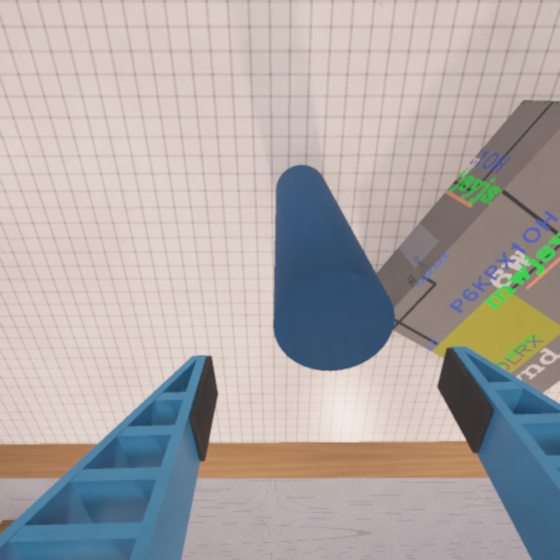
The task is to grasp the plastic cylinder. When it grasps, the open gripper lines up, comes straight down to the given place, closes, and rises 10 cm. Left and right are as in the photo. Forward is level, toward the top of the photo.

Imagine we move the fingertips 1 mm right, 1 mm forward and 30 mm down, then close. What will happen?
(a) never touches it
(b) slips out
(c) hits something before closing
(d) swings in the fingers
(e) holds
b

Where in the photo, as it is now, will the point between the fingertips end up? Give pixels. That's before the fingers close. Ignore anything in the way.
[318, 304]

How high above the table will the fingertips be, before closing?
88 mm
